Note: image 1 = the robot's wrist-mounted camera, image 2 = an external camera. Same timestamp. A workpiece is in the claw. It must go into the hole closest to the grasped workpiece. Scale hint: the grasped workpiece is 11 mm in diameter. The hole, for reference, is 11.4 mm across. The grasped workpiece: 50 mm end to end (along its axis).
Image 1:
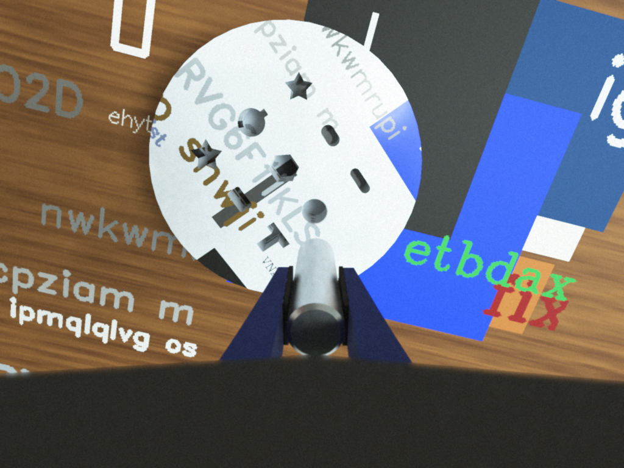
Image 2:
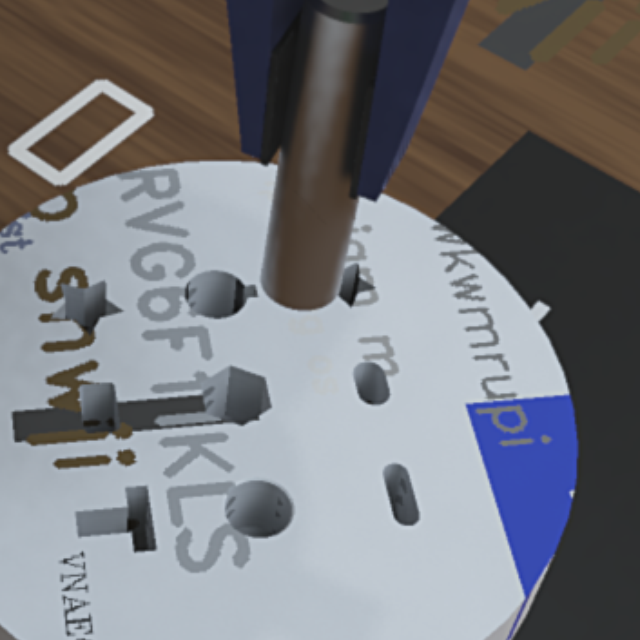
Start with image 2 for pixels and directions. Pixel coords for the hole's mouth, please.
(258, 507)
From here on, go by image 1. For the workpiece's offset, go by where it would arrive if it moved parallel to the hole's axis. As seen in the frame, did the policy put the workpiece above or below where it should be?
Above
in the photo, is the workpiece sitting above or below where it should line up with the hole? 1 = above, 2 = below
1
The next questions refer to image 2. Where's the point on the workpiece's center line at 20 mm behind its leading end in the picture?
(319, 179)
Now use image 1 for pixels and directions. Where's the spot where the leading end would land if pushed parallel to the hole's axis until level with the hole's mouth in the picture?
(316, 209)
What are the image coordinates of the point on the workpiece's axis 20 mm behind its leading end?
(315, 277)
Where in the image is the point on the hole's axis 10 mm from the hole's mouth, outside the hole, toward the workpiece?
(314, 217)
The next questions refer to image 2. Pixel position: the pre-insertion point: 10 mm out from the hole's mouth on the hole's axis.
(263, 475)
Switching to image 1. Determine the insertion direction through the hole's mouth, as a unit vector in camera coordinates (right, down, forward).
[0.02, -0.30, 0.96]
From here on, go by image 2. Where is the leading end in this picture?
(299, 285)
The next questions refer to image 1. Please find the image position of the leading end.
(315, 254)
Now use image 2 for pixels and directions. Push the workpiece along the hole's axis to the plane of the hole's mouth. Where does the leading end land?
(265, 506)
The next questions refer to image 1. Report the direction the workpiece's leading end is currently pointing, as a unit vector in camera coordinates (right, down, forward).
[0.02, -0.23, 0.97]
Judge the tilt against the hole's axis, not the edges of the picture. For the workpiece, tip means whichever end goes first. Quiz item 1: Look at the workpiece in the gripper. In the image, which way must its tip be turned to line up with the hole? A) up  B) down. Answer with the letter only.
A
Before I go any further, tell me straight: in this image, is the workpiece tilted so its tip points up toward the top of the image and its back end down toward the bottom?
No
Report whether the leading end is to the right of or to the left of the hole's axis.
Right
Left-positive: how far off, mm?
-1 mm
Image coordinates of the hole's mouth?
(314, 211)
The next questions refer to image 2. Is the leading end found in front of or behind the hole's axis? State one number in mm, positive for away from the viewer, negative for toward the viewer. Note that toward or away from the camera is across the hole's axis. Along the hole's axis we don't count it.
1
